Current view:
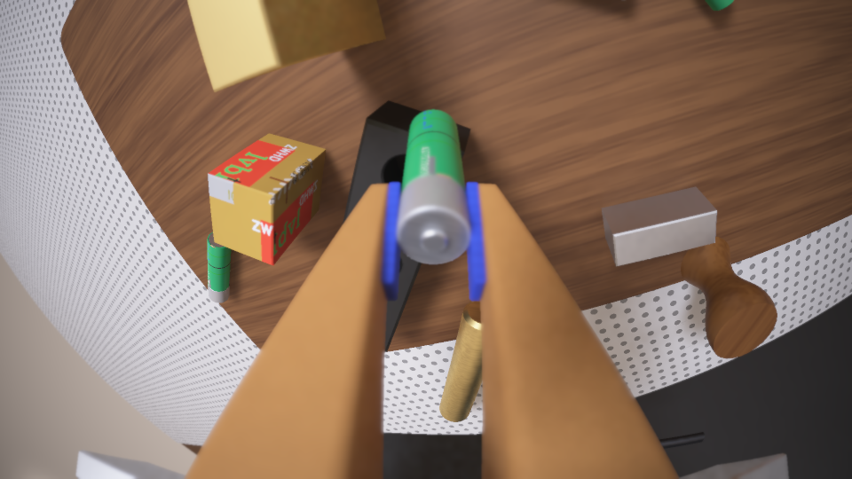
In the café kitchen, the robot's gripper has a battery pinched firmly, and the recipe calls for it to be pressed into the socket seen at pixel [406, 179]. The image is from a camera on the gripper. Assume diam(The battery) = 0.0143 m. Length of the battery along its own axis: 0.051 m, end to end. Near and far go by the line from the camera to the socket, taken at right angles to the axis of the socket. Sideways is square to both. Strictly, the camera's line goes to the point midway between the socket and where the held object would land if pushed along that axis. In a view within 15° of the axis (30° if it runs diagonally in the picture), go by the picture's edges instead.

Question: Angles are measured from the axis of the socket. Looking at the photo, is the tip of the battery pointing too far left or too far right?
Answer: It's pointing too far left.
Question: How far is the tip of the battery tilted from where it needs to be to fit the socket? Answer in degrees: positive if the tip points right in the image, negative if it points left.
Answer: -12°
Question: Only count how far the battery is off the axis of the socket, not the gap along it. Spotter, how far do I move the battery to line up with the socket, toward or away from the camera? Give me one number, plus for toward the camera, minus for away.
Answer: -20.4 mm
